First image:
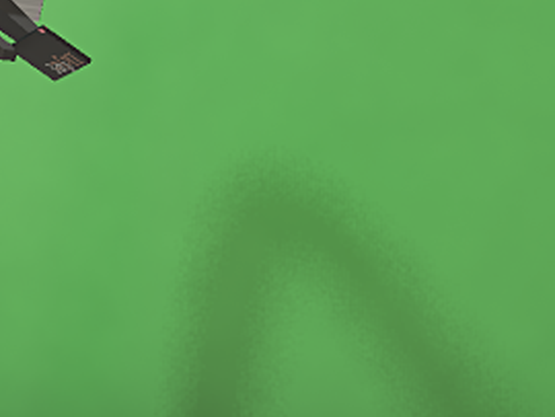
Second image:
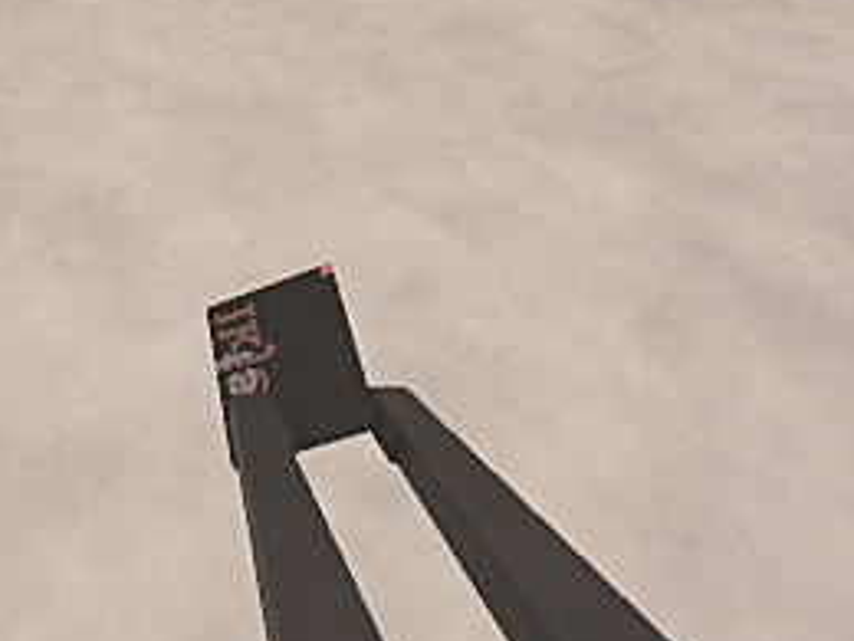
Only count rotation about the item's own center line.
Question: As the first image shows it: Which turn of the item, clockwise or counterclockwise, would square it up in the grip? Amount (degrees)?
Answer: 29 degrees counterclockwise

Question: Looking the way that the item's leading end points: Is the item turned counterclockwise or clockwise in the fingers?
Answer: counterclockwise
